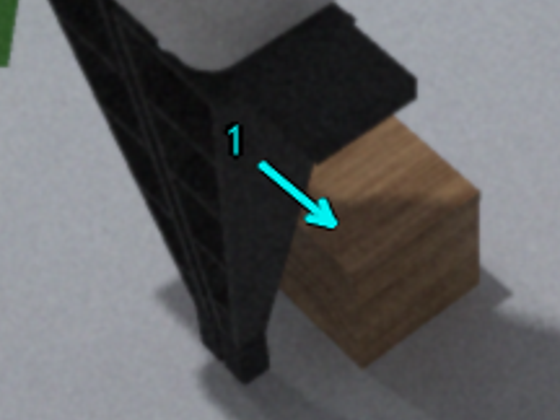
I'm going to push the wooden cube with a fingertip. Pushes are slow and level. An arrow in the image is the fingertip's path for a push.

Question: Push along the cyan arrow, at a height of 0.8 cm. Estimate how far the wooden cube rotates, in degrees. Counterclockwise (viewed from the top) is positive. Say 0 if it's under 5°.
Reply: 0
